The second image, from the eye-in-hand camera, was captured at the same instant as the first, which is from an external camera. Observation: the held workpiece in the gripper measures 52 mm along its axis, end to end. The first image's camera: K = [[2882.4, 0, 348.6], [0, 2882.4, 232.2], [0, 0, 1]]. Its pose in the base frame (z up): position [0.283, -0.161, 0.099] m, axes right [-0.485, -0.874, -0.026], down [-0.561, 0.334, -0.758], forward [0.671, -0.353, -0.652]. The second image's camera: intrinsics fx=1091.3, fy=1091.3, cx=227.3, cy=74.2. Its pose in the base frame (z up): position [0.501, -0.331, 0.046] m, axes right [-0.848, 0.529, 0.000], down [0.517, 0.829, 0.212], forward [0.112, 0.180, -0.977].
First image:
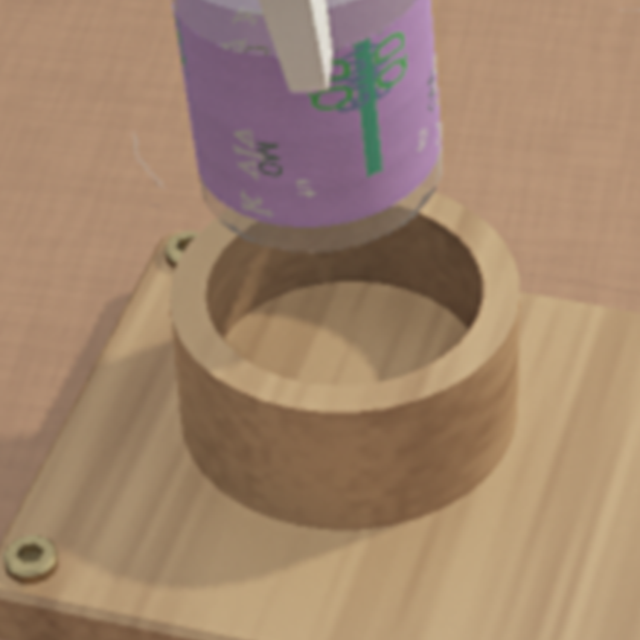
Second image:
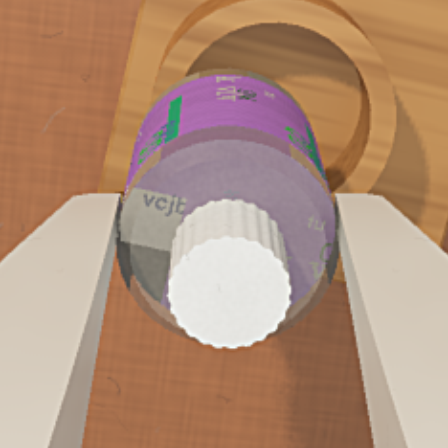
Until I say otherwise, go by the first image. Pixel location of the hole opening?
(344, 289)

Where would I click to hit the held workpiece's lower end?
(322, 182)

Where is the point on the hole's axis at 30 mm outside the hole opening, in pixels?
(337, 99)

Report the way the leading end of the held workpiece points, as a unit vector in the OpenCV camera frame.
[0.08, 0.75, 0.66]

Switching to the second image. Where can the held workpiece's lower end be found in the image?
(225, 151)

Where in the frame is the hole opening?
(272, 119)

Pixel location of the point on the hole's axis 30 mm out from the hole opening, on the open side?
(280, 169)

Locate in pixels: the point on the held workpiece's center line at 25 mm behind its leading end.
(227, 209)

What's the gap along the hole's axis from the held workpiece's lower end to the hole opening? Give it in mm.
10.4 mm

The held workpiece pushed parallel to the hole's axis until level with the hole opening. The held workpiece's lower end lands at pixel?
(225, 135)

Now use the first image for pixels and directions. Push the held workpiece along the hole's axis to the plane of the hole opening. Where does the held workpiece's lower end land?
(325, 245)

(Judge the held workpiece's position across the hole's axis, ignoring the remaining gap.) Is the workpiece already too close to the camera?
No

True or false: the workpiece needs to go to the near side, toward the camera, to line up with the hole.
True

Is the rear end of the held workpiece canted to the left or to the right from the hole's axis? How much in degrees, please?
3° left

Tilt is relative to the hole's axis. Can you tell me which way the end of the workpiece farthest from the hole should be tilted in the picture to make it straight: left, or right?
Right
